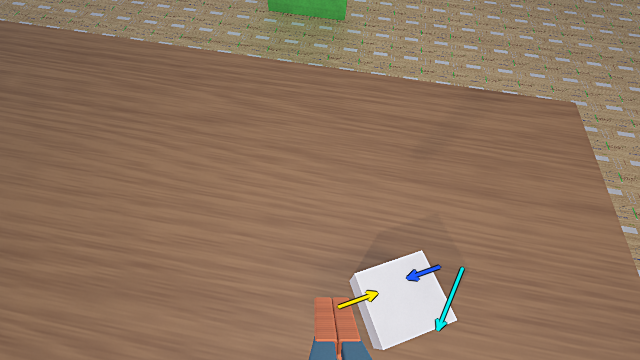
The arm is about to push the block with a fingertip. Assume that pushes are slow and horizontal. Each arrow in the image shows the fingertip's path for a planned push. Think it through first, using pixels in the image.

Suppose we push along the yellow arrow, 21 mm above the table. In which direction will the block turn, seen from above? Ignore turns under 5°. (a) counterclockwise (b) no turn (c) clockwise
Center of mass: (398, 298)
Path: (339, 306) to (376, 293)
Looking along the push, its line passes 9 mm left of the center of mass.
Pushing on the left turns it clockwise.
Answer: c
